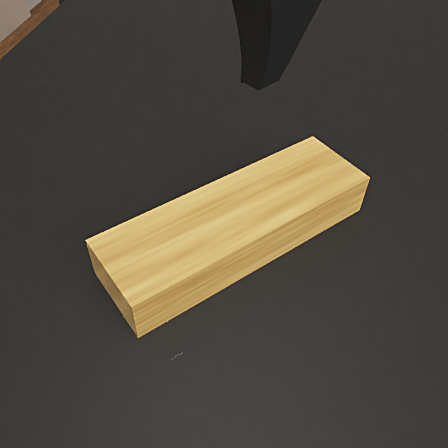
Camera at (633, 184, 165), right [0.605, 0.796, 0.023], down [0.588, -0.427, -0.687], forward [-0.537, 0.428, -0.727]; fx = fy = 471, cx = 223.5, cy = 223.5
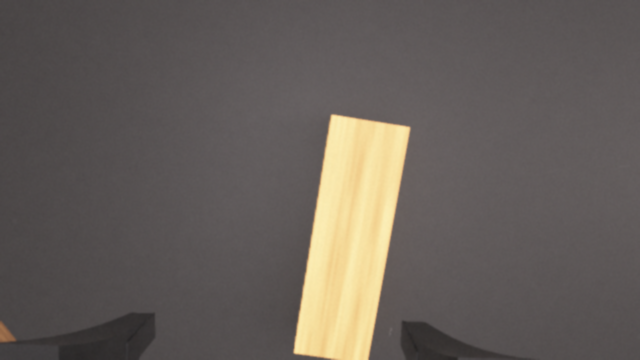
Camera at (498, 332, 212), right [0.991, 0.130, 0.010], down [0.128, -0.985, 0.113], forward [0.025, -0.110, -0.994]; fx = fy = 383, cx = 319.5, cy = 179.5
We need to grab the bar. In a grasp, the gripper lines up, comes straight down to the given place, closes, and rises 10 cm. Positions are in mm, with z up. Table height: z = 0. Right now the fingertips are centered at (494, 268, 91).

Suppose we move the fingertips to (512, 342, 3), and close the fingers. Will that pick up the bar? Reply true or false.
true

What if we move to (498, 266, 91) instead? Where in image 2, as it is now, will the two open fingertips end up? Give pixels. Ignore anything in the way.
(165, 330) and (410, 338)

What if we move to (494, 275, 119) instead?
(113, 350) and (428, 359)

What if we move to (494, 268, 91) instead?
(155, 325) and (401, 332)
